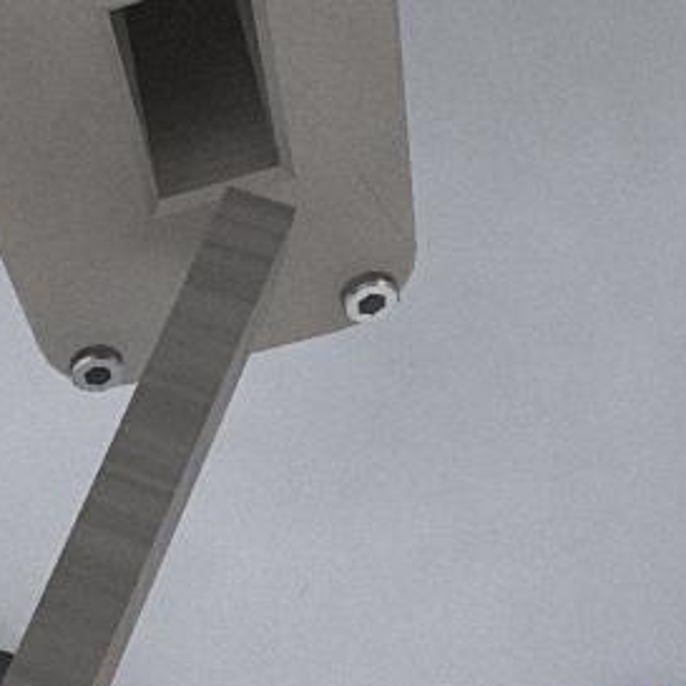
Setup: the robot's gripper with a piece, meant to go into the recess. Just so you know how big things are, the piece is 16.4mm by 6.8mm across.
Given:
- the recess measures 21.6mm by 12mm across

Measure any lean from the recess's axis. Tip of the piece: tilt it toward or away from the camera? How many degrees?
Away, 2.8°
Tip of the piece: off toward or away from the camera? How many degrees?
Toward, 2.8°
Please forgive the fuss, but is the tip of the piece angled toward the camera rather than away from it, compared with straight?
Yes
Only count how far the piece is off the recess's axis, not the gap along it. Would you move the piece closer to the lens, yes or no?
Yes
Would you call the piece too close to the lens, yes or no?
No
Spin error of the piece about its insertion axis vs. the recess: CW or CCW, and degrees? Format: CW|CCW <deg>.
CW 18.4
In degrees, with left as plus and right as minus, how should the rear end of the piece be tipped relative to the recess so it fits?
-29.3°
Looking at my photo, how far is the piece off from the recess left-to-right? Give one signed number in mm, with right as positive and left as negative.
+1.2 mm
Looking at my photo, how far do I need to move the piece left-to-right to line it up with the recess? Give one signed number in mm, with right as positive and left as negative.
-1.2 mm
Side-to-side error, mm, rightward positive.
1.2 mm
